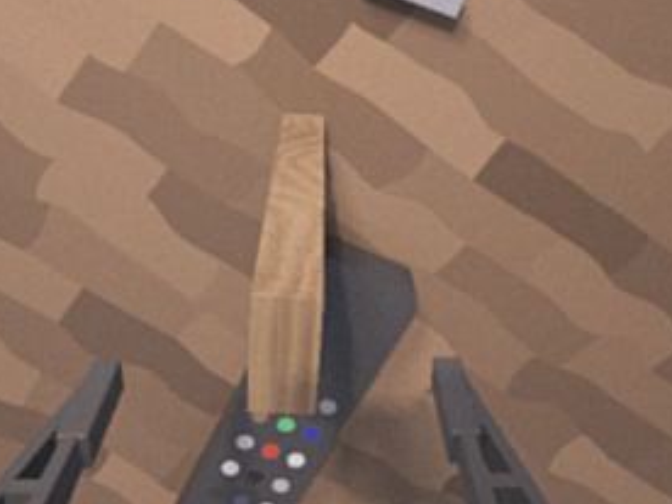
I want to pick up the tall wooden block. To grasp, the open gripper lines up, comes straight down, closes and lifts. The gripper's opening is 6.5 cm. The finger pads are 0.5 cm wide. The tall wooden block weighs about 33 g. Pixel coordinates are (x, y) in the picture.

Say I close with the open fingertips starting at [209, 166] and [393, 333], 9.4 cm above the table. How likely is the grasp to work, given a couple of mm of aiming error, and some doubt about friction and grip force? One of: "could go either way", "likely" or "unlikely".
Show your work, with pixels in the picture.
Way in: clear.
The fingers overlap it by 2.4 cm from their tips.
They meet a corner or a slope.
That's too steep for friction to hold.
Answer: unlikely
